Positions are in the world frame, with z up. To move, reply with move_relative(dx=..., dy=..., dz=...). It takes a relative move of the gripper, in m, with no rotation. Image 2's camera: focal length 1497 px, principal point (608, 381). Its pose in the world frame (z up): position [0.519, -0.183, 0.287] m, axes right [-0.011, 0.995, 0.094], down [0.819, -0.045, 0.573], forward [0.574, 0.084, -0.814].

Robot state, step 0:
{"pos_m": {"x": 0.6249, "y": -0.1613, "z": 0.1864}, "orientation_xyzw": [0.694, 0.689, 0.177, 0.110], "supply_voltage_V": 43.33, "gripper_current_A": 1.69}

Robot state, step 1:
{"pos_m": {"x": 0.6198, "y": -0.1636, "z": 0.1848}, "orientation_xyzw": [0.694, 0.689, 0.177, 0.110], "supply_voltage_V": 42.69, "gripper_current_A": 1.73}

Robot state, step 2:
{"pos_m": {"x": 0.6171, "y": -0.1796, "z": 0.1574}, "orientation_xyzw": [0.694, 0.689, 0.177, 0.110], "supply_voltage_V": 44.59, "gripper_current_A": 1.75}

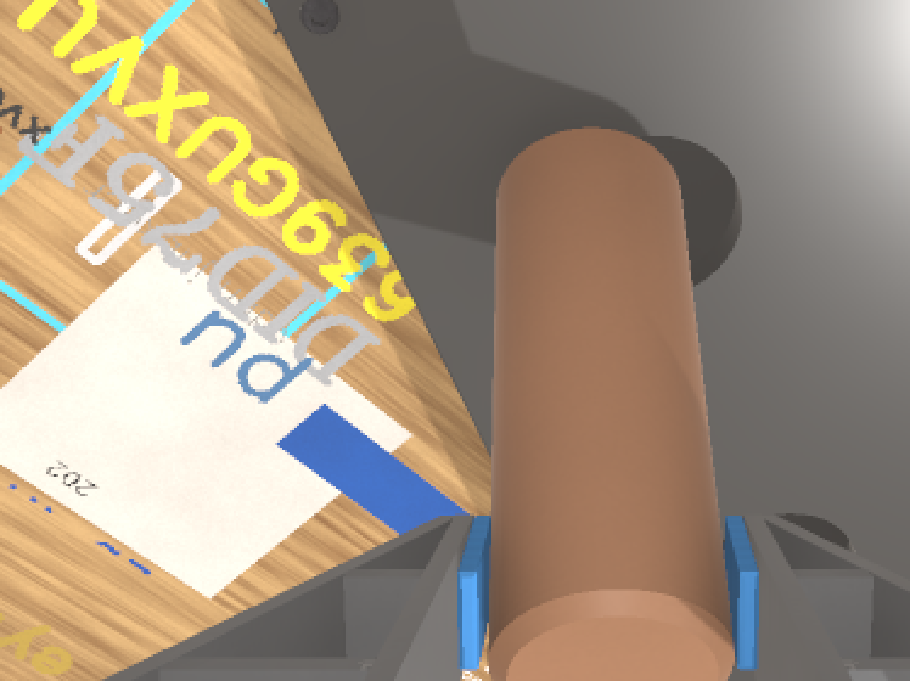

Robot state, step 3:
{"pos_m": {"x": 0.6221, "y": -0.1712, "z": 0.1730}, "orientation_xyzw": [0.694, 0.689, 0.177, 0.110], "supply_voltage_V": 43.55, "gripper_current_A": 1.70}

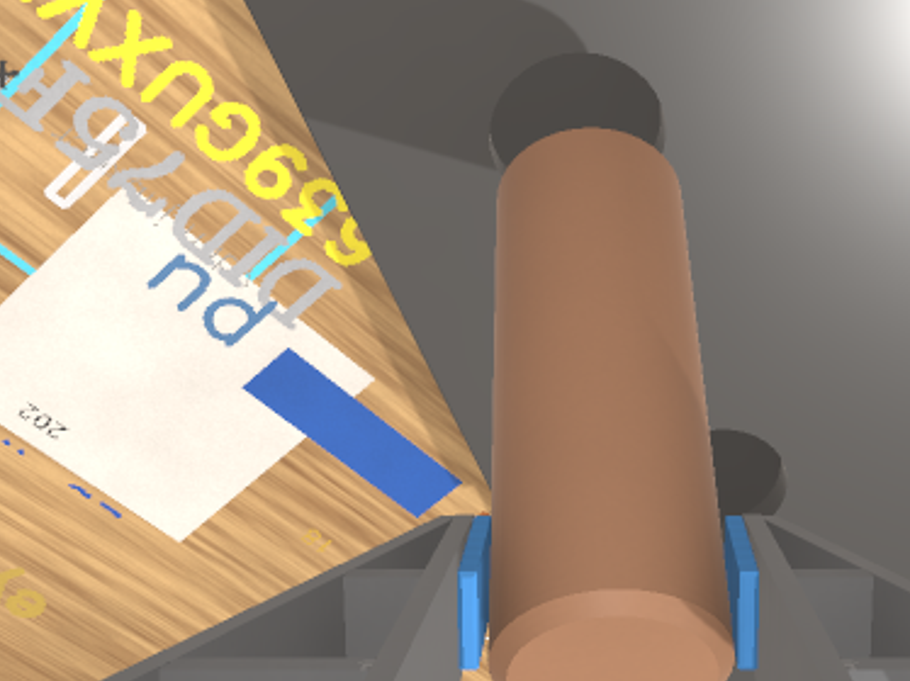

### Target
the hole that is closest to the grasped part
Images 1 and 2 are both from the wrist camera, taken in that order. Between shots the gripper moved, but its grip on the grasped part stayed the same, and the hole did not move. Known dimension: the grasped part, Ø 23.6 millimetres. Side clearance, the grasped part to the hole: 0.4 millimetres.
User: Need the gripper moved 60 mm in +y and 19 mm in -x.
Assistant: move_relative(dx=-0.0190, dy=0.0600, dz=0.0000)
